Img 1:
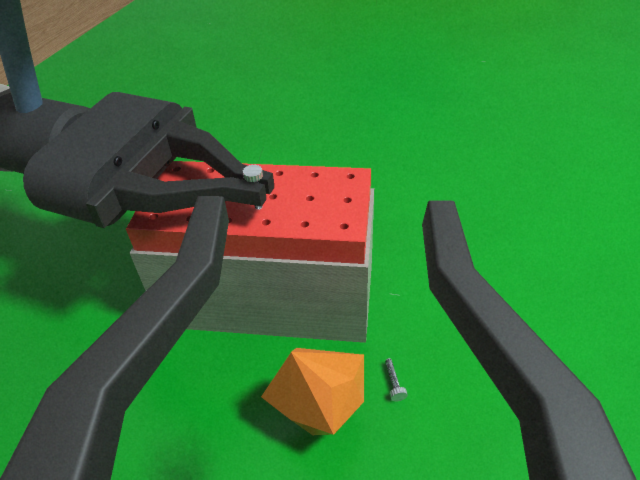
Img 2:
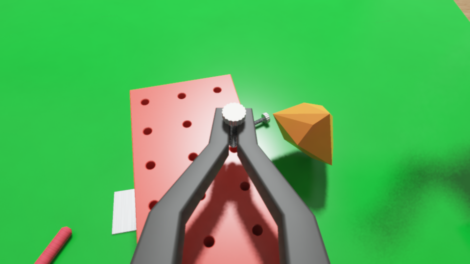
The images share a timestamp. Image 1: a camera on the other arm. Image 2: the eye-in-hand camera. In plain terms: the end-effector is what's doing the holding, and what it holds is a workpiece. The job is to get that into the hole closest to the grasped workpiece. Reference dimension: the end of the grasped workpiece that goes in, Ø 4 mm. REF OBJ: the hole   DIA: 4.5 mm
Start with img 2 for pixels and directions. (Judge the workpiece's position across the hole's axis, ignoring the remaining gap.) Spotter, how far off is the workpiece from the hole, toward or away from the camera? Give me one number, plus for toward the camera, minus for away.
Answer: +3.3 mm

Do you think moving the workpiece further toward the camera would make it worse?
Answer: Yes

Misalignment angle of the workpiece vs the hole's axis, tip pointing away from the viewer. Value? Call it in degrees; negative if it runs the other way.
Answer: 0
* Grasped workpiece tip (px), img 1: x=258, y=207
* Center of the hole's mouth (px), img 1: x=265, y=222
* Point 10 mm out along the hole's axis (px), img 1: x=263, y=207
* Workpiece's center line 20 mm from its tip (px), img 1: x=253, y=177
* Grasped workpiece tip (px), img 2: x=233, y=144
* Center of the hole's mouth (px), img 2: x=234, y=148
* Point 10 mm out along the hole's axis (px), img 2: x=234, y=137
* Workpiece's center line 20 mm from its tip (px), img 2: x=233, y=117
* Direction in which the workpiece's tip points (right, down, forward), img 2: [-0.01, 0.58, 0.81]
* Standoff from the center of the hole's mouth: 9.0 mm
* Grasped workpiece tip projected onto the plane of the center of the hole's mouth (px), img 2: x=233, y=154
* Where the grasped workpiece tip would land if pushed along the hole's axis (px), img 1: x=260, y=219
